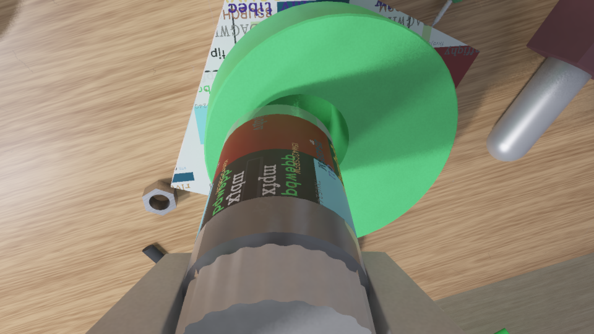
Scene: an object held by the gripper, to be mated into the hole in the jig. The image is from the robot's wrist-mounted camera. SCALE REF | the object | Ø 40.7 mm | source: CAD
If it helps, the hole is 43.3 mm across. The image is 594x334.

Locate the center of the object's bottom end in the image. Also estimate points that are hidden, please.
(279,153)

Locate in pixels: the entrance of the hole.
(296,145)

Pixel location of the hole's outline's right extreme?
(348,130)

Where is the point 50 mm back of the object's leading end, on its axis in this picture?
(277,254)

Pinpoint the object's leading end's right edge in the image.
(327,142)

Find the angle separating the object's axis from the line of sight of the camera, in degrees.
30.6 degrees

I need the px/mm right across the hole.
2.5

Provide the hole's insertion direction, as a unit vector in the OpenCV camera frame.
[-0.16, -0.53, 0.83]

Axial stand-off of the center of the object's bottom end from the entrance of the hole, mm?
9.0 mm

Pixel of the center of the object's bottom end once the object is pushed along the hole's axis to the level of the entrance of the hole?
(276,142)

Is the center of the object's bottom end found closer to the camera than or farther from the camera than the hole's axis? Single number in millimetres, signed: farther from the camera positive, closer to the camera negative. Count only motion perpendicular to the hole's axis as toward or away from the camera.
-4.3

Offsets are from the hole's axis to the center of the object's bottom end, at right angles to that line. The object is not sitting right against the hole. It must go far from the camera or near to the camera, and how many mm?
Far from the camera, by 4.3 mm.
